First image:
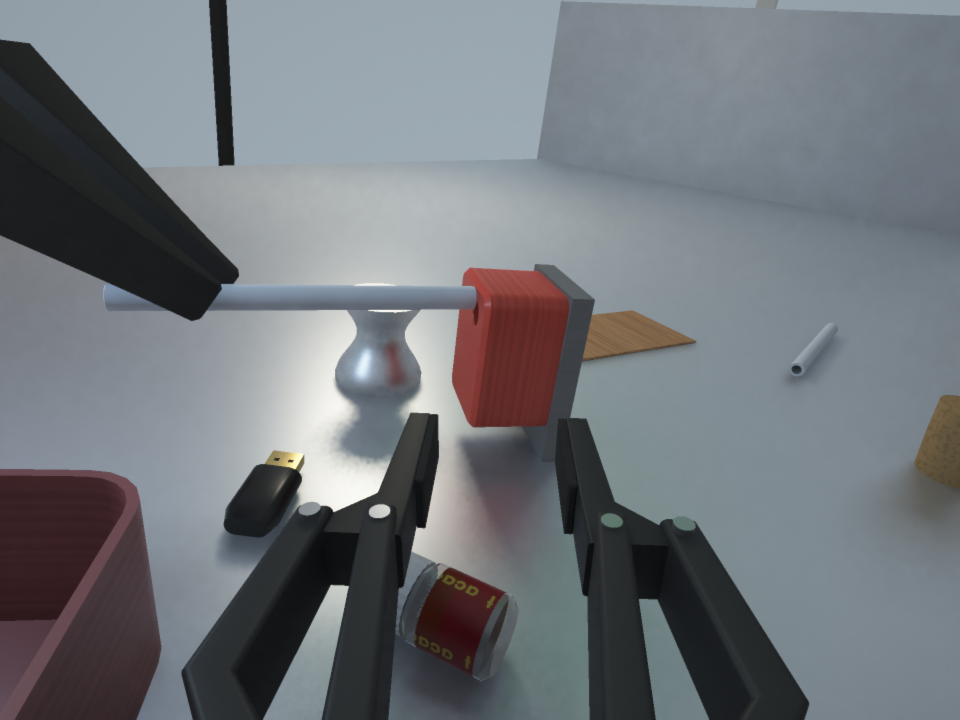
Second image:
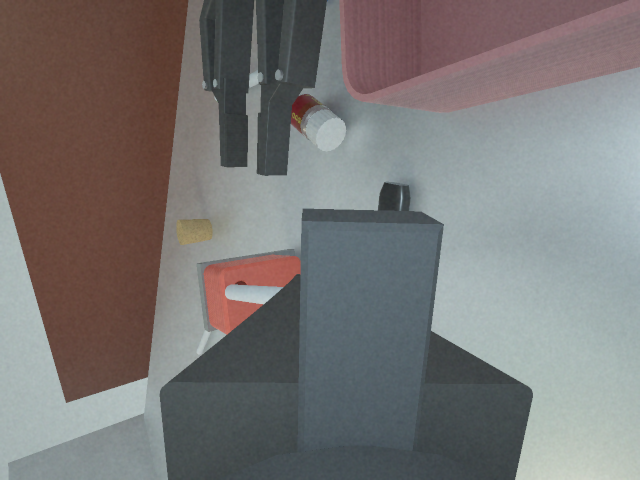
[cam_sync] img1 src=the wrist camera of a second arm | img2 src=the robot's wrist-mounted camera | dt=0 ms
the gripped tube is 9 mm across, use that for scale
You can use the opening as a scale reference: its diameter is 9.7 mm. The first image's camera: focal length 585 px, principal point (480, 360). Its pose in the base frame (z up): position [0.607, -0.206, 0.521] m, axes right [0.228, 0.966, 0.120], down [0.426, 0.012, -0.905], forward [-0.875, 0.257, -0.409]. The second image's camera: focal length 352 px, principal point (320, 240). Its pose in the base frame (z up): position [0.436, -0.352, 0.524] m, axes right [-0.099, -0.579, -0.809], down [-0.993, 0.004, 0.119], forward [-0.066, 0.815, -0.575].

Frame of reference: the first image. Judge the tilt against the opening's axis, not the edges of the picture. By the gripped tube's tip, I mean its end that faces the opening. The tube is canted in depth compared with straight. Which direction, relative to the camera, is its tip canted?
Away from the camera

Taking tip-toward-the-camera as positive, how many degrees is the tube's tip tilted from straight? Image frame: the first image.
-4.0 degrees

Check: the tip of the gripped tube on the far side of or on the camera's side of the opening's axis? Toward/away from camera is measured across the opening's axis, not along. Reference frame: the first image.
camera's side

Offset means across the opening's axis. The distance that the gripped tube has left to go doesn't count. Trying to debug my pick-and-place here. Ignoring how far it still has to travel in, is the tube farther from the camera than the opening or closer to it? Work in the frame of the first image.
Closer

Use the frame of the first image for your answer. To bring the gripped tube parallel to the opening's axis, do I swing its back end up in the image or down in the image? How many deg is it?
up, 2.1°

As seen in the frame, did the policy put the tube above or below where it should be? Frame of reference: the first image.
Above

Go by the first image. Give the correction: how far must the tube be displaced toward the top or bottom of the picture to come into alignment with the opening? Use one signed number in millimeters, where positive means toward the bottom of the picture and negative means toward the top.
+6.0 mm
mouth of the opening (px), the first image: (475, 313)
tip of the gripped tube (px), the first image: (473, 297)
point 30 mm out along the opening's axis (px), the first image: (398, 310)
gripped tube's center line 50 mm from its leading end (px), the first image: (341, 297)
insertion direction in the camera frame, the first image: [0.97, 0.01, 0.26]
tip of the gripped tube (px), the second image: (232, 292)
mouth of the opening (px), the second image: (240, 289)
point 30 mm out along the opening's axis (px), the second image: (262, 295)
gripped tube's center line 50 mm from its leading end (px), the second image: (271, 295)
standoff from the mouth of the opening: 1.5 mm
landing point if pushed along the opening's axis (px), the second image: (231, 291)
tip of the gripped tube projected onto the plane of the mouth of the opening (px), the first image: (476, 298)
